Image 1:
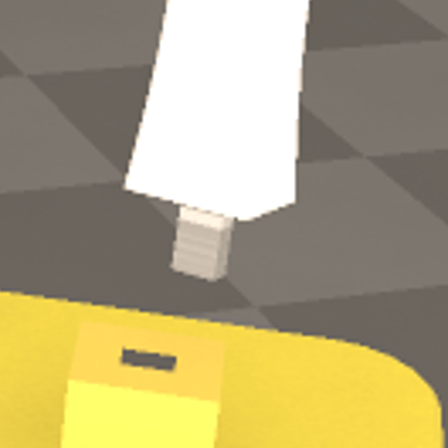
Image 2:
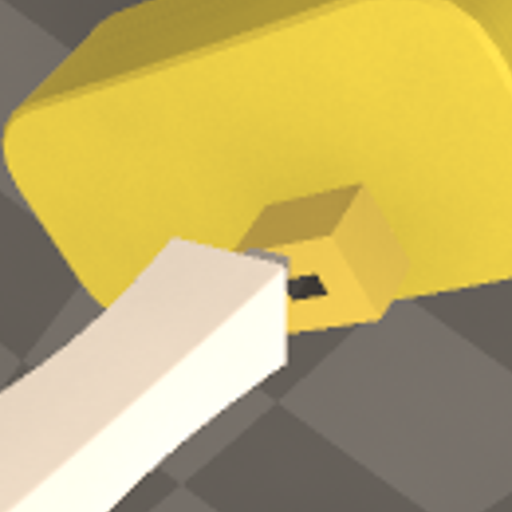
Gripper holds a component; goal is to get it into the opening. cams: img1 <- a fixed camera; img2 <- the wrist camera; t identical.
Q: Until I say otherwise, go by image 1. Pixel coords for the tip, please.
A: (197, 272)

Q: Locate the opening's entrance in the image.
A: (148, 360)

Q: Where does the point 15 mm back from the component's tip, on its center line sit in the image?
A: (218, 133)

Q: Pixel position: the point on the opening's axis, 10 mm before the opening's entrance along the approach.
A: (159, 273)

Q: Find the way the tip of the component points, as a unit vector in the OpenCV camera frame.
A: [-0.10, 0.97, 0.21]

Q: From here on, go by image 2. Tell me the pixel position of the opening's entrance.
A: (304, 287)

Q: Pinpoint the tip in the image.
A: (270, 261)

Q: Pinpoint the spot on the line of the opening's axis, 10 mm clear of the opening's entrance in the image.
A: (264, 346)

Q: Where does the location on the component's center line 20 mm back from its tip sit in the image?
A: (164, 358)

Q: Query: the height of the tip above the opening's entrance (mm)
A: 6.2

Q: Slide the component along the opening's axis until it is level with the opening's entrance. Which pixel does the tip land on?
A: (295, 225)

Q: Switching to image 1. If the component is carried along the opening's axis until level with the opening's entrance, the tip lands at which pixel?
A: (191, 325)

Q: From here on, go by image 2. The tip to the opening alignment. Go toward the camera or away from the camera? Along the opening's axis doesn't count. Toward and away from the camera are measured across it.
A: Away

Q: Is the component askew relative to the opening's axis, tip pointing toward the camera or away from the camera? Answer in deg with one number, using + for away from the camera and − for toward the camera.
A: +7

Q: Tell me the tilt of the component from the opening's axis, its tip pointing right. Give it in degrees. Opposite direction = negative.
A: +9

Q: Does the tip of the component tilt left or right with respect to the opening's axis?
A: Right

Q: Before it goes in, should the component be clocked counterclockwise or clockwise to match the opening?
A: counterclockwise

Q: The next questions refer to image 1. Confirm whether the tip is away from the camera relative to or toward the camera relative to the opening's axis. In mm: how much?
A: 8.7 mm away

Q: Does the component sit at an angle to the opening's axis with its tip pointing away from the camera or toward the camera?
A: Toward

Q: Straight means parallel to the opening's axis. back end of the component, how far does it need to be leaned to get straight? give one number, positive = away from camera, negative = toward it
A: -11°
